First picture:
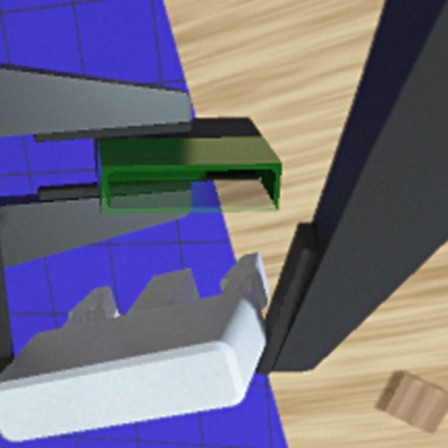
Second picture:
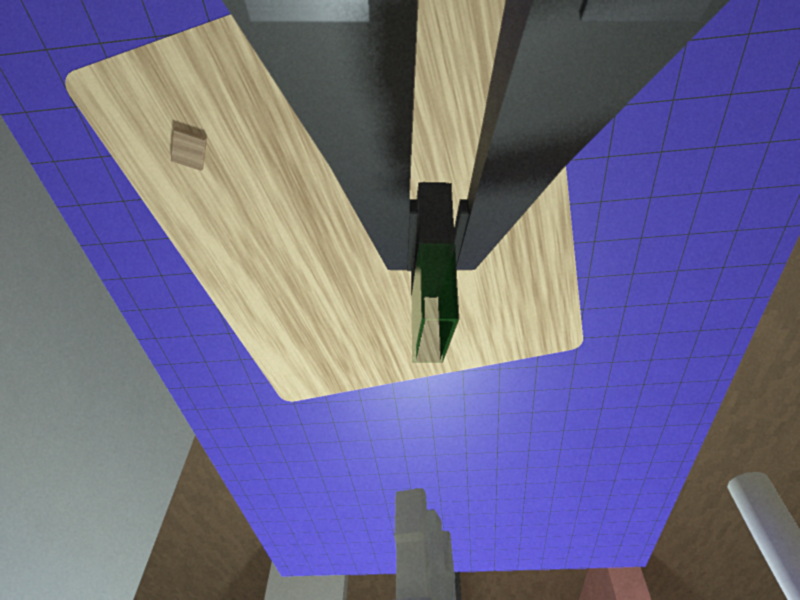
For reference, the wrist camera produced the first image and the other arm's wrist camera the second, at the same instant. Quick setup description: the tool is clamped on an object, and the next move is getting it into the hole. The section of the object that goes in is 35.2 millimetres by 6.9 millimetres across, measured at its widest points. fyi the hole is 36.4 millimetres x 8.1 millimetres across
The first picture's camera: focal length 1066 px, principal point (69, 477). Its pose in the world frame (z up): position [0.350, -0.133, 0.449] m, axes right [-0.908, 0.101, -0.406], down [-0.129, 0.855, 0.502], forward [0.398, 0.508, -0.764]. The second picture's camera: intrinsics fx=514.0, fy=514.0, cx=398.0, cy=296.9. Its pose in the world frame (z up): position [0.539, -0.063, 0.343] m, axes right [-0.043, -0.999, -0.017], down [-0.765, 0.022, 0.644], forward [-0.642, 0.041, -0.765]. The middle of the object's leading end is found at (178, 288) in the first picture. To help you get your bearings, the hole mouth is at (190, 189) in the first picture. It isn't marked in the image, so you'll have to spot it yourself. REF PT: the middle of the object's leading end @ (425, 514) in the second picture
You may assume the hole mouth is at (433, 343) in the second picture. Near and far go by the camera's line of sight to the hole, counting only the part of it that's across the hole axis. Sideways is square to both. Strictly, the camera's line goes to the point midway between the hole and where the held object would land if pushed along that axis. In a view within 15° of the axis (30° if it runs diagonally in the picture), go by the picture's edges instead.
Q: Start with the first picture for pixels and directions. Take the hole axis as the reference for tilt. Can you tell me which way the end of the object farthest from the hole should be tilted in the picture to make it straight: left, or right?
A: Right
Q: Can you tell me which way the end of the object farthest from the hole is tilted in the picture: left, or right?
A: Left
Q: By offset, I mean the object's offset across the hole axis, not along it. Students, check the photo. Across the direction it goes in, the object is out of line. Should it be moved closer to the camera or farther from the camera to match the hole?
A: Closer
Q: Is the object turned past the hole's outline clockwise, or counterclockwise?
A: counterclockwise
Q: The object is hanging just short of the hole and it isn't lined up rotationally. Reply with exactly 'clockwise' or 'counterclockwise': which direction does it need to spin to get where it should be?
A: clockwise
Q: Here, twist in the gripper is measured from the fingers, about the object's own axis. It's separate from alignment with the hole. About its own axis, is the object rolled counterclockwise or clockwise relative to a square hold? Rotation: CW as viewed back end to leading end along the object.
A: counterclockwise
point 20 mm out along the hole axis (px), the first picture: (201, 216)
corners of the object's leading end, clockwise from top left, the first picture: (92, 289), (259, 251), (269, 288), (103, 323)
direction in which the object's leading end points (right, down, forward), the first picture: [0.31, -0.49, 0.81]
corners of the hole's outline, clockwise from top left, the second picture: (425, 320), (454, 320), (439, 362), (415, 361)
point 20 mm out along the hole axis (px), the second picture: (435, 407)
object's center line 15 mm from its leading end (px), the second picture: (428, 579)
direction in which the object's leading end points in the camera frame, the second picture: [-0.01, -0.72, 0.69]
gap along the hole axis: 0.0491 m
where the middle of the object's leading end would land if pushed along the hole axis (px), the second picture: (421, 334)
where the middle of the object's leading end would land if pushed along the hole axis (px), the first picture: (156, 209)
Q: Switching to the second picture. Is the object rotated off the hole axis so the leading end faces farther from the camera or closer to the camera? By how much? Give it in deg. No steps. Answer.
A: farther, 18°
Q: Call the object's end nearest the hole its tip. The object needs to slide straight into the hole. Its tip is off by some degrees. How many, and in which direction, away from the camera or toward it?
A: 18 degrees, away from the camera.
